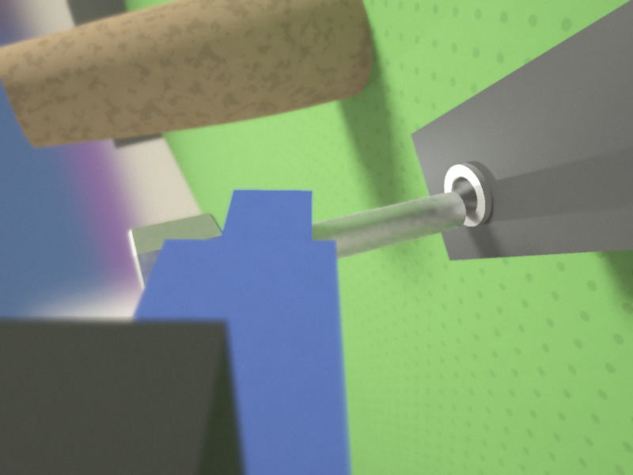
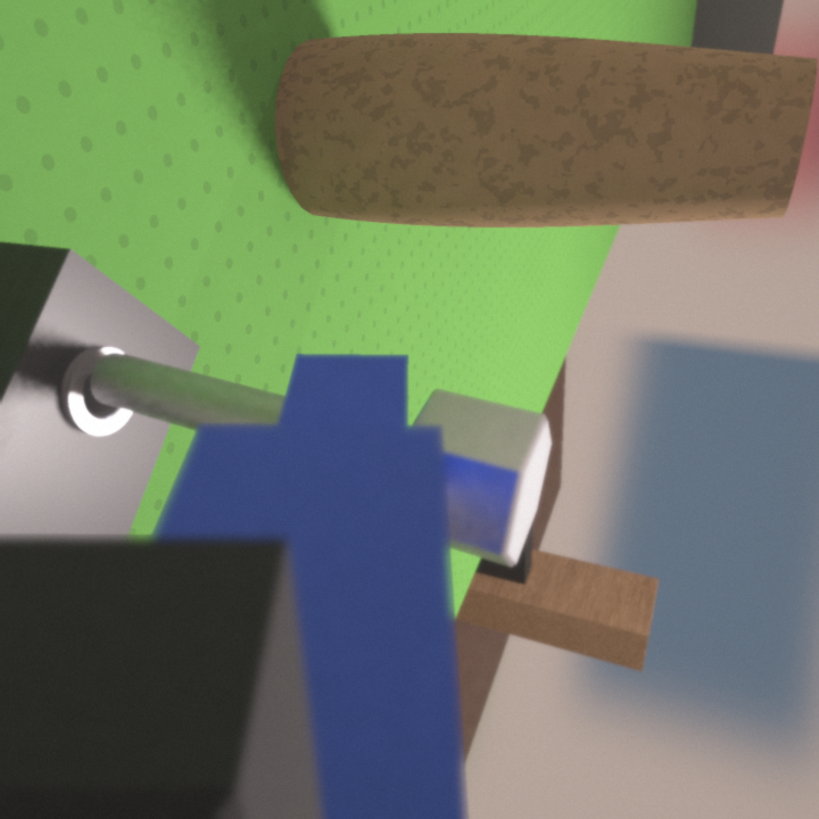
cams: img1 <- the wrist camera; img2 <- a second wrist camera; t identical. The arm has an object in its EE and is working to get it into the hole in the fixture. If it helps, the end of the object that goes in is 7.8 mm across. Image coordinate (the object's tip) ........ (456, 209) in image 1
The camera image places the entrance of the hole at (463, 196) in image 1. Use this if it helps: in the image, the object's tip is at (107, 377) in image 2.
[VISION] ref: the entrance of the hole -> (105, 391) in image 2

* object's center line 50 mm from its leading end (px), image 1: (221, 266)
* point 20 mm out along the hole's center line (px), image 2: (215, 413)
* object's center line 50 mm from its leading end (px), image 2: (425, 464)
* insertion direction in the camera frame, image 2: [-0.92, -0.17, 0.36]
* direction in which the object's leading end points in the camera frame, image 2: [-0.92, -0.24, 0.31]
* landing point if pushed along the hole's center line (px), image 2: (100, 375)
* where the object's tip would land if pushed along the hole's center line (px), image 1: (462, 207)
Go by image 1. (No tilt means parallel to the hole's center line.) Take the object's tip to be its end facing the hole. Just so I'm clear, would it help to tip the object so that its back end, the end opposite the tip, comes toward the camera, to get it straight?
No
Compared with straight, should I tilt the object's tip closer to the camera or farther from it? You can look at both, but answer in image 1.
Closer to the camera.
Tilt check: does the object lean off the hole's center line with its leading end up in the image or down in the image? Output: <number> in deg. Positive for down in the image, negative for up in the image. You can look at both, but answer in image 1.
4
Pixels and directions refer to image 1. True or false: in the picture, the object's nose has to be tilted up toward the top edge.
True
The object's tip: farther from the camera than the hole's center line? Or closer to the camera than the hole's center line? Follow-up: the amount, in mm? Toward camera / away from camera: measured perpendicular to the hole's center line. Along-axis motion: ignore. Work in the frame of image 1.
farther, 1.8 mm
